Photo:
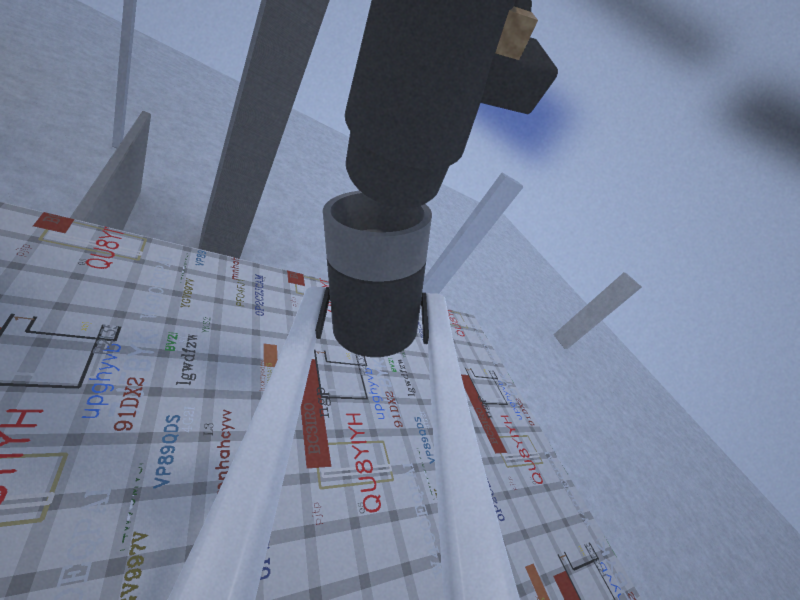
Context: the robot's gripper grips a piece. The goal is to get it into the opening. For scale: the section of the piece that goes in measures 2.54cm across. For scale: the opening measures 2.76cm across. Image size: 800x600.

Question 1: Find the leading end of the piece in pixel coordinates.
[392, 176]
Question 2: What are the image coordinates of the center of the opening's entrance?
[378, 210]
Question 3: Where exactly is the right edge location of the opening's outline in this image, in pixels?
[424, 212]
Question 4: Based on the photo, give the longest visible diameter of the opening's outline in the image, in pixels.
94
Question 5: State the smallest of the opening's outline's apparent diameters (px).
40
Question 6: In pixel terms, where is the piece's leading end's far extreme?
[395, 150]
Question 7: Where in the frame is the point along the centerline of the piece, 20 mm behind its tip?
[415, 99]
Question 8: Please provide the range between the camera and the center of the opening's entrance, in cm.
10.4 cm
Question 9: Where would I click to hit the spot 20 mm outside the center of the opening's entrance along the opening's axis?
[379, 137]
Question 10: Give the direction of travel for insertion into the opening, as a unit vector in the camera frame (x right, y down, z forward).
[-0.06, 0.78, 0.62]
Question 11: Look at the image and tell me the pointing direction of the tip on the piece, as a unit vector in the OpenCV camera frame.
[-0.26, 0.54, 0.80]
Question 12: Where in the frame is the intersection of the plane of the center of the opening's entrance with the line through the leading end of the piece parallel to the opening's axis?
[391, 216]
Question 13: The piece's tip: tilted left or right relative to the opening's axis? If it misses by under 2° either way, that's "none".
Left
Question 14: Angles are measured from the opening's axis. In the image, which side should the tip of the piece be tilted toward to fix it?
Right
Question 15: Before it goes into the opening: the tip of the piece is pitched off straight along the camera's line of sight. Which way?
Away from the lens
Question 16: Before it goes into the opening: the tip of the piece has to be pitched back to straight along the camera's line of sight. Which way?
Toward the lens
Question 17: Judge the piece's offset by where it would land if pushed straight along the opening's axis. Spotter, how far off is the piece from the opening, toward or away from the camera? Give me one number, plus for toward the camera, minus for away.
+4.1 mm
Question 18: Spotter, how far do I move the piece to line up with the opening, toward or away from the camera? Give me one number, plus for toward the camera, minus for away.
-4.1 mm
